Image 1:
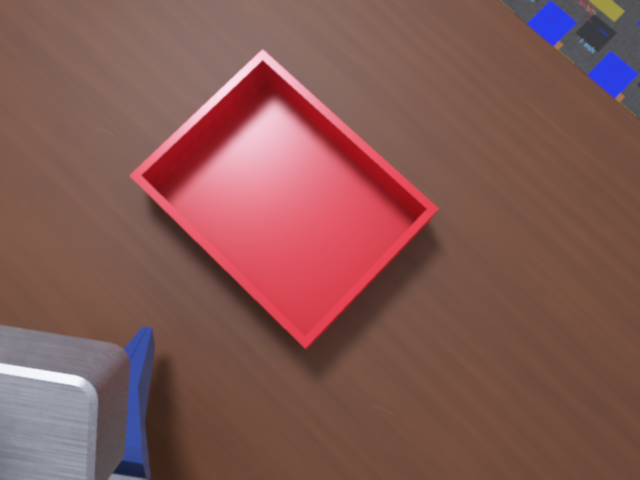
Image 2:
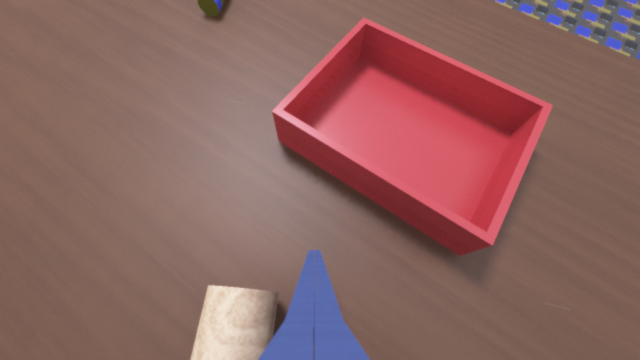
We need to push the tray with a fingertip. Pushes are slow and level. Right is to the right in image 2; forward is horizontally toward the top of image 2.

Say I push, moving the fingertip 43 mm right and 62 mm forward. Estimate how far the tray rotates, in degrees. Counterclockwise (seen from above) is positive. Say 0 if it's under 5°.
0

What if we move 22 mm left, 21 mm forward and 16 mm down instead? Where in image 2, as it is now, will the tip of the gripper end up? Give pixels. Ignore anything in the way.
(272, 223)

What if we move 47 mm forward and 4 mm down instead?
(315, 169)

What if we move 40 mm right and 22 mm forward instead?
(398, 213)

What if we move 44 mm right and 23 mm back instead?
(420, 318)

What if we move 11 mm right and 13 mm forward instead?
(339, 232)

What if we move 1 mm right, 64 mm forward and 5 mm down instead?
(317, 144)

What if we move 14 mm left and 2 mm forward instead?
(282, 256)
